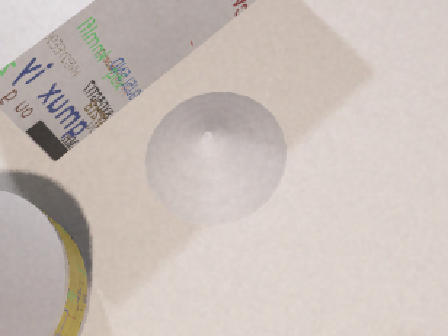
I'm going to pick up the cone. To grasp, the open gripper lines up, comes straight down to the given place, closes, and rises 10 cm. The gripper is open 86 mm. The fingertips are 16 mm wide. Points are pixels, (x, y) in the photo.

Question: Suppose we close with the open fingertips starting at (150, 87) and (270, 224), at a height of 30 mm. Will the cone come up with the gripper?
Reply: No
